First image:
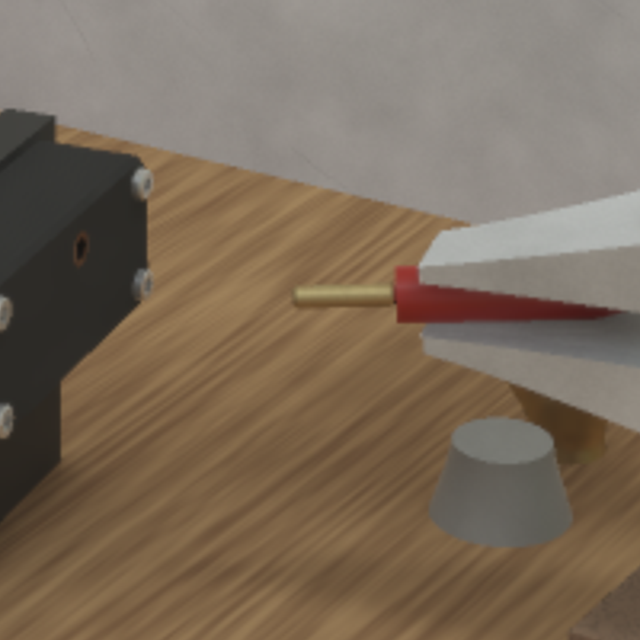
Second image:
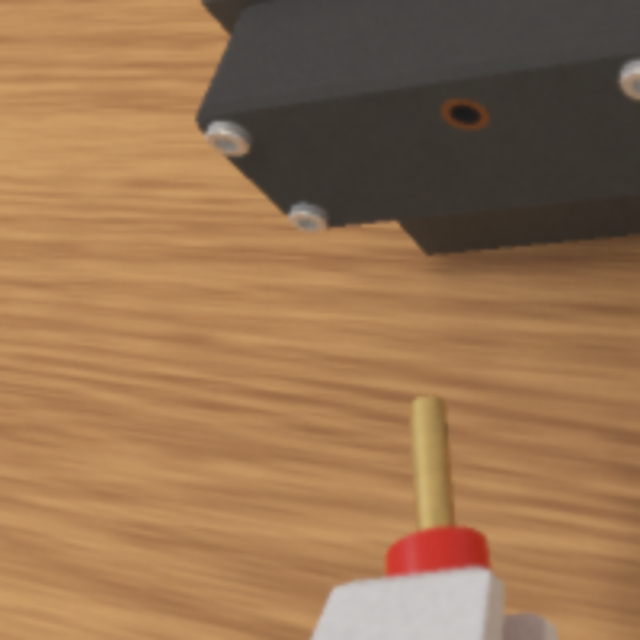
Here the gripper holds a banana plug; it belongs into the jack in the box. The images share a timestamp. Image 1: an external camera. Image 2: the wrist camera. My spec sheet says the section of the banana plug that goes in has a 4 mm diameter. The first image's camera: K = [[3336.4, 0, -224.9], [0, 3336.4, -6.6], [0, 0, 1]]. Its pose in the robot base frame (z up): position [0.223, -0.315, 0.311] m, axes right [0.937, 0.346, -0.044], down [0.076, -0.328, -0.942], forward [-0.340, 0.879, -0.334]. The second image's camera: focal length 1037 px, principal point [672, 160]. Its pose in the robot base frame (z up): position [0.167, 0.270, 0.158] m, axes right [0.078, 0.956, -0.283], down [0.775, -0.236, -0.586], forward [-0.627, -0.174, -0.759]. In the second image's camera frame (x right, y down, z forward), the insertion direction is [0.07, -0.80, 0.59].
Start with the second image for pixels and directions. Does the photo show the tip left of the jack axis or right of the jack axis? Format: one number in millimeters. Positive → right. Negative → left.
3
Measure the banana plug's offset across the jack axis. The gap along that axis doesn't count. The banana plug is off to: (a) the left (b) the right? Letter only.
b
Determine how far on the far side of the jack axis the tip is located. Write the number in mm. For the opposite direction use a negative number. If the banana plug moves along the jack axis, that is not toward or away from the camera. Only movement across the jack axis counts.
1
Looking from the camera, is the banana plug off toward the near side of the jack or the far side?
Far side
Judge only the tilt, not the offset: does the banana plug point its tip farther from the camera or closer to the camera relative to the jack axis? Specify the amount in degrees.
Farther, 14°
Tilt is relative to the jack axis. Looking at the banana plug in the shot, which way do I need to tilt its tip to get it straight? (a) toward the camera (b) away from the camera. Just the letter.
a
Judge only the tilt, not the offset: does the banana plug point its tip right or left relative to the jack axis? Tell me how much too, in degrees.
Left, 14°
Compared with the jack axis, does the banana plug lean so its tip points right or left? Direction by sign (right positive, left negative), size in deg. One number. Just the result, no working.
-14
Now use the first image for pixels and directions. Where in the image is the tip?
[292, 297]
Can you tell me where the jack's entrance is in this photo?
[80, 248]
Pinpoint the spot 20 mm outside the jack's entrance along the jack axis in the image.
[183, 267]
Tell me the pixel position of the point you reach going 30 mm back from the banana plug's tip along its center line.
[466, 293]
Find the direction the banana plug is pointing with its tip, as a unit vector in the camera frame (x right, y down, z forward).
[-0.98, 0.04, 0.20]
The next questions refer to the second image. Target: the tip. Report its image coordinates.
[427, 401]
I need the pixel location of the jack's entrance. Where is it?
[465, 114]
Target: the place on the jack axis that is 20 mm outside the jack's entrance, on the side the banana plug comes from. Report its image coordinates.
[434, 240]
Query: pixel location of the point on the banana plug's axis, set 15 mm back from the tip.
[435, 524]
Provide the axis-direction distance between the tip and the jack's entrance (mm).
40 mm
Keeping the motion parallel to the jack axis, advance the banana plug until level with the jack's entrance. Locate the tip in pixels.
[489, 126]
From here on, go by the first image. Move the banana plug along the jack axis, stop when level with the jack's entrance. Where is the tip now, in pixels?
[85, 260]
